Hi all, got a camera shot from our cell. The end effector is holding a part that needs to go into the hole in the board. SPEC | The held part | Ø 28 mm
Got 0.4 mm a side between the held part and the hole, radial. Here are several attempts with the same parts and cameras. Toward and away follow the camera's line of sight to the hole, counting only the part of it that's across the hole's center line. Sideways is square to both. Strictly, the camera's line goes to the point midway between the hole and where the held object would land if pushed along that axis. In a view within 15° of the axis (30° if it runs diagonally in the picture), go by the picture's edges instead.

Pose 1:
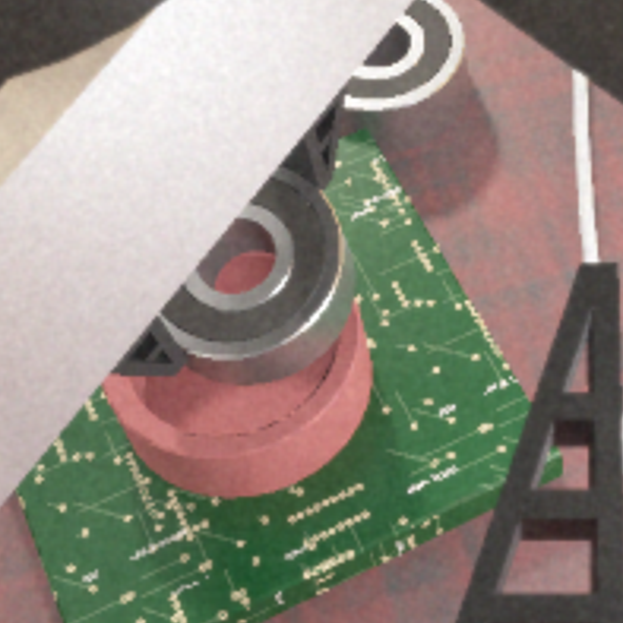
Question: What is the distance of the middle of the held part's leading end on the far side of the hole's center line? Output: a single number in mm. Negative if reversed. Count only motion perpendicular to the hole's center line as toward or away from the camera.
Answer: 3
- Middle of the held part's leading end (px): [253, 287]
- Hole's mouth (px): [229, 339]
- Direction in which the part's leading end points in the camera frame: [0.05, 0.38, 0.92]

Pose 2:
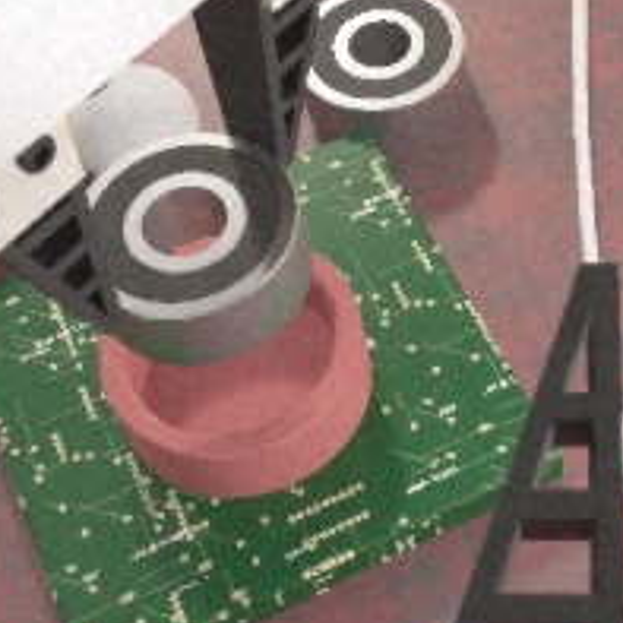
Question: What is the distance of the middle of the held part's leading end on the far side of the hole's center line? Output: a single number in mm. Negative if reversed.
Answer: 0
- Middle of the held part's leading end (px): [204, 271]
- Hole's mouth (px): [229, 339]
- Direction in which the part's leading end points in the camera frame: [0.05, 0.56, 0.83]
